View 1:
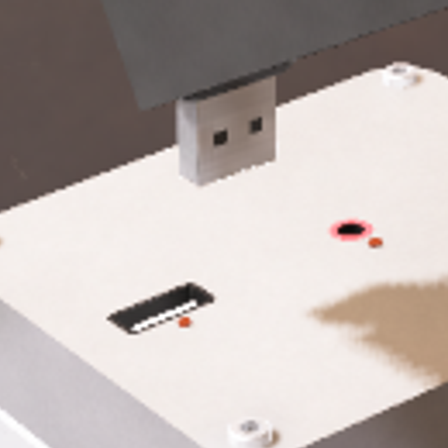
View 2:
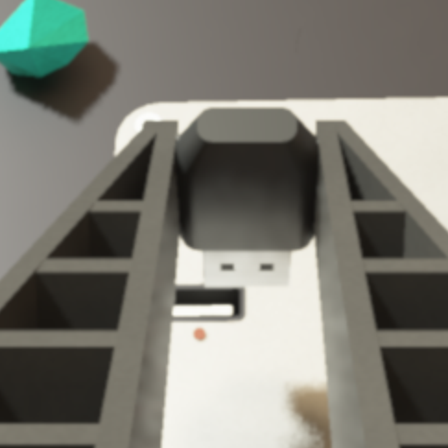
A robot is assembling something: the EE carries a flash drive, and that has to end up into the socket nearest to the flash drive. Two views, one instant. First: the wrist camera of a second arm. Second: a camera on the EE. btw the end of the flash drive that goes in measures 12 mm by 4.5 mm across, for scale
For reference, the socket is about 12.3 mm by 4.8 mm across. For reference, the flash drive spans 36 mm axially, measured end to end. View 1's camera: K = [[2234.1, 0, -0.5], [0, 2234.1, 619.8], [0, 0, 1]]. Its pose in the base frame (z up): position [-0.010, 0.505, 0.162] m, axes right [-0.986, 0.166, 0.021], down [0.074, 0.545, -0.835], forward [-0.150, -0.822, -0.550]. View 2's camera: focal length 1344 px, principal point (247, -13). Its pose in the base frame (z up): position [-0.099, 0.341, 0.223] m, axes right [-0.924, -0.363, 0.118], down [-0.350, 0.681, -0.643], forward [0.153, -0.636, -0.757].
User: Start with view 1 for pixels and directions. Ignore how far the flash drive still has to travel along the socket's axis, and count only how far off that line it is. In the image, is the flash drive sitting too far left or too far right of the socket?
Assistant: Right
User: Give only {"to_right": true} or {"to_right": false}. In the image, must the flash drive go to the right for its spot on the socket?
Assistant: {"to_right": false}
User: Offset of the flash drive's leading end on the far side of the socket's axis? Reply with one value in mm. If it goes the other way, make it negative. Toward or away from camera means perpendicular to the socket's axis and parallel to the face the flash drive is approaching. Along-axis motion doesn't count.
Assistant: -0.3
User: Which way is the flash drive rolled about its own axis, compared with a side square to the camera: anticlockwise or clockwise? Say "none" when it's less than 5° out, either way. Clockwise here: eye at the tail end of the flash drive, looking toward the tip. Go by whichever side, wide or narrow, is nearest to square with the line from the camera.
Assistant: Anticlockwise
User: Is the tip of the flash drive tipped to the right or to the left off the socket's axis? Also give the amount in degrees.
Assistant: Left, 2°
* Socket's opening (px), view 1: (161, 308)
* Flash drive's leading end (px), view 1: (228, 168)
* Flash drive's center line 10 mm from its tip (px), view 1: (226, 93)
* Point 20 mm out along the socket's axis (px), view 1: (151, 169)
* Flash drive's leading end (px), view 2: (247, 272)
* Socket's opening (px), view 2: (200, 302)
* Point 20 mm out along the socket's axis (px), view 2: (191, 236)
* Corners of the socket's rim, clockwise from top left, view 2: (160, 289), (240, 288), (240, 316), (159, 317)
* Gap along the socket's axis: 19.5 mm
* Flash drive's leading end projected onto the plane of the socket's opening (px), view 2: (251, 335)
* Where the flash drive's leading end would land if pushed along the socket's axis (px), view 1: (235, 304)
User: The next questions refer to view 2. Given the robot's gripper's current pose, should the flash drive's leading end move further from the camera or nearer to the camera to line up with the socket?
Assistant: Further
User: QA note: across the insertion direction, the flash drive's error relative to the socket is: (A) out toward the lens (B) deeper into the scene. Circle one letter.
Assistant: A
